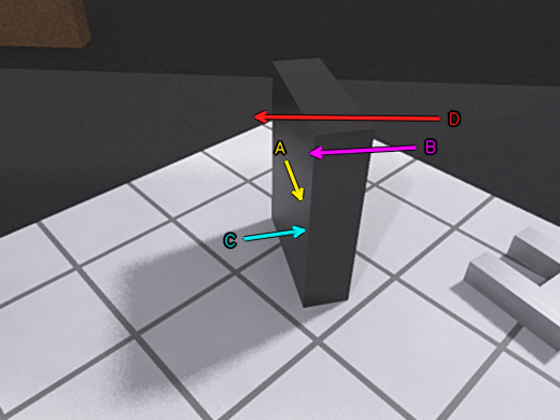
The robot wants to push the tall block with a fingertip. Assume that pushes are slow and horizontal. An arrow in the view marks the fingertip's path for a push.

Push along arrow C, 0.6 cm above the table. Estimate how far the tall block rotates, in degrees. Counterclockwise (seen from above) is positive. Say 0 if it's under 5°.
-21
